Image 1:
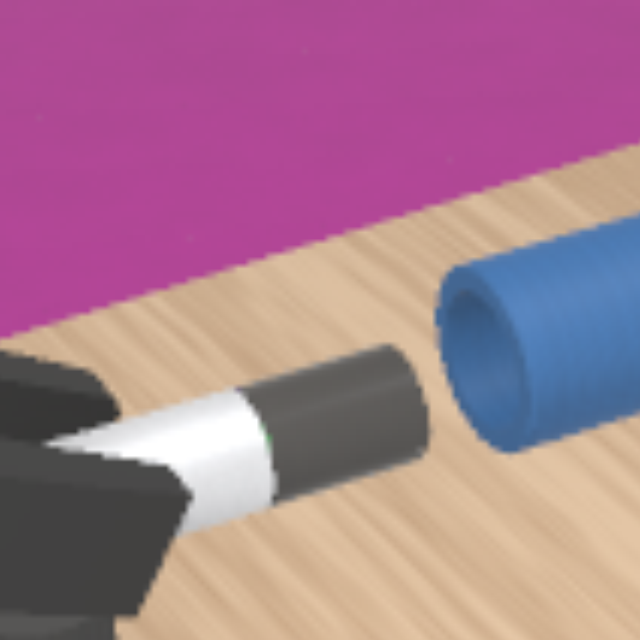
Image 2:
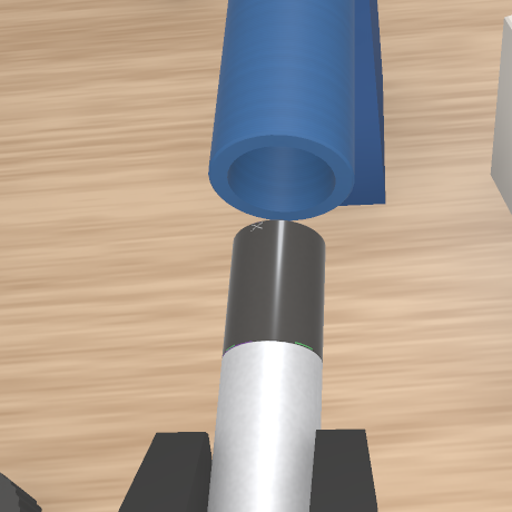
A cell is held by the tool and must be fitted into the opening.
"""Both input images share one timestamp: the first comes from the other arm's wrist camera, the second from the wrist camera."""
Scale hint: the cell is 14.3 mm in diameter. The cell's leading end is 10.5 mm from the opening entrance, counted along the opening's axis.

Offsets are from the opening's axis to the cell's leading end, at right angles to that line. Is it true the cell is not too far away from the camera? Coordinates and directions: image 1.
No

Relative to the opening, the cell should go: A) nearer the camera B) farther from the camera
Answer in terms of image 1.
A
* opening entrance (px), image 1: (481, 360)
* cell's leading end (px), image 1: (403, 401)
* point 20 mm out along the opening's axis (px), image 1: (330, 406)
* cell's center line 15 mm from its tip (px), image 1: (288, 436)
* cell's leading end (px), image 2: (279, 244)
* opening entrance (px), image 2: (281, 180)
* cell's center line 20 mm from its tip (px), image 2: (272, 361)
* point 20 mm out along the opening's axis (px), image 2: (275, 289)
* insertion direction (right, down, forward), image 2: [-0.01, -0.84, 0.55]
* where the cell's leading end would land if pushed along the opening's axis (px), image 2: (282, 190)
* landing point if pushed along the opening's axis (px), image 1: (481, 377)
